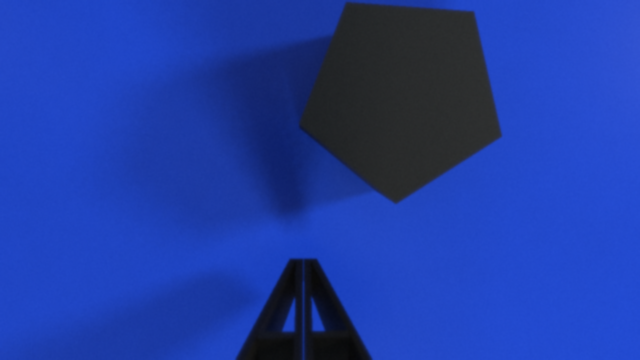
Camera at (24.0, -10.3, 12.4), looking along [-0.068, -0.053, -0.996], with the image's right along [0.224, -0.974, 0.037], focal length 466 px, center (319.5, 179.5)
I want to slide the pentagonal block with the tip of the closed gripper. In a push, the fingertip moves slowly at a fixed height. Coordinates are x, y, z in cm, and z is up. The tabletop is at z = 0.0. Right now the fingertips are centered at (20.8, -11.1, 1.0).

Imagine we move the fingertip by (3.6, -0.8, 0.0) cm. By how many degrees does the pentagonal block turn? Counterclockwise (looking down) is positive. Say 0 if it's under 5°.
0

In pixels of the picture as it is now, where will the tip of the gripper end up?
(368, 141)

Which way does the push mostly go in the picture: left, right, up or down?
up

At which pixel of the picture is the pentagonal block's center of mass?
(391, 102)

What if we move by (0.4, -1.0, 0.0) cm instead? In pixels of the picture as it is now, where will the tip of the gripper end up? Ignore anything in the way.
(344, 268)

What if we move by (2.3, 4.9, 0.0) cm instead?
(125, 140)

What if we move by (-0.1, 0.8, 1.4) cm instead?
(264, 292)

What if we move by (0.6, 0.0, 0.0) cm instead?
(308, 253)
